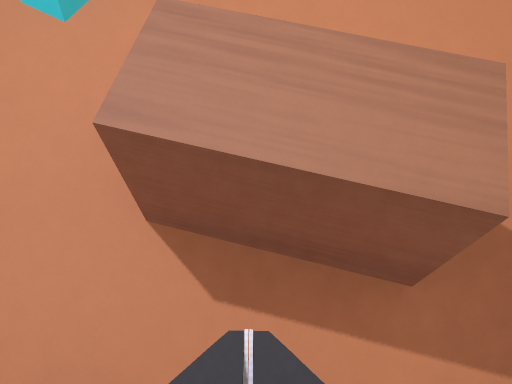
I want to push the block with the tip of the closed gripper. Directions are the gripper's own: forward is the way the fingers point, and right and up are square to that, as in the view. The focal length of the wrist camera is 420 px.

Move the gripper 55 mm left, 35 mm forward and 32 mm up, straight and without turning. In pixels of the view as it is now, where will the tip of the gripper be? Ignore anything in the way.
[86, 193]

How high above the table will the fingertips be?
61 mm

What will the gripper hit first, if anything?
Nothing
